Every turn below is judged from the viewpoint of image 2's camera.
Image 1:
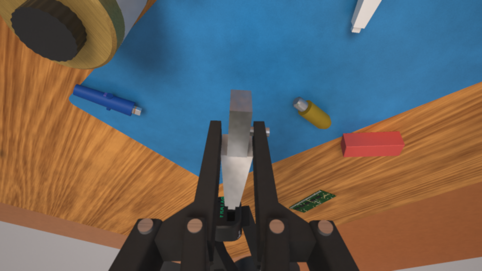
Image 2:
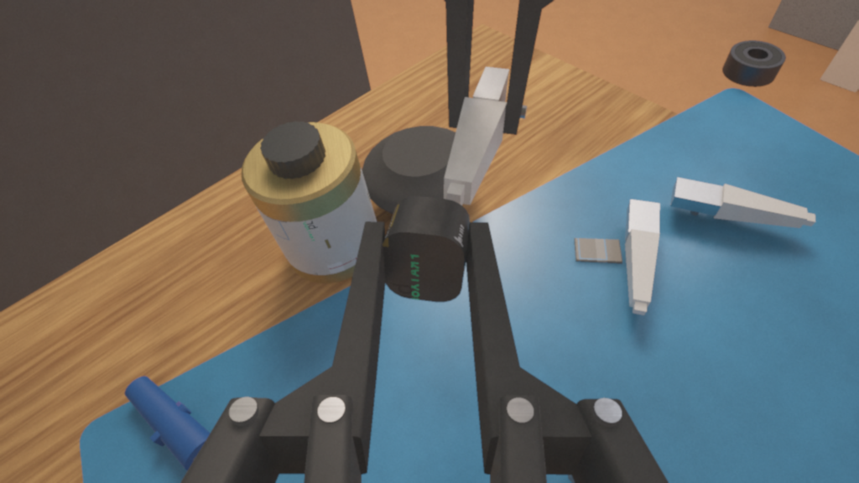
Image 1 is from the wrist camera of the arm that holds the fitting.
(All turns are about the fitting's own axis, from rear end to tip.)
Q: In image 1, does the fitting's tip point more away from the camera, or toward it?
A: away
